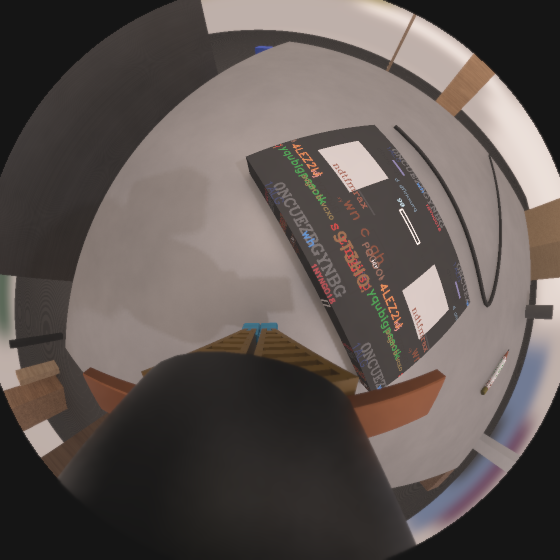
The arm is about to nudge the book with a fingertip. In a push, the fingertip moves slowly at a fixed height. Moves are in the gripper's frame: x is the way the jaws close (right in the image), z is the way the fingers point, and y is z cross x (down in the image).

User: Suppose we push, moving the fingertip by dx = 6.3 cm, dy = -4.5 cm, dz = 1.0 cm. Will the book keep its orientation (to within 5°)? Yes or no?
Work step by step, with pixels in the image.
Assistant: The push goes from [260, 329] to [355, 254].
In the image, it goes mostly right.
The center of mass is at [384, 235].
The push's line passes through the center of mass.
Pushing right, through the center of mass, slides it with almost no turn.
Answer: Yes

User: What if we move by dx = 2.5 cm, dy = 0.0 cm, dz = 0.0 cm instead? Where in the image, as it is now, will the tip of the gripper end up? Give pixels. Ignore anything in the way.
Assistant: [301, 328]

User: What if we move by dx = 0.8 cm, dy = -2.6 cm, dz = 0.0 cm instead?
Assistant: [271, 287]
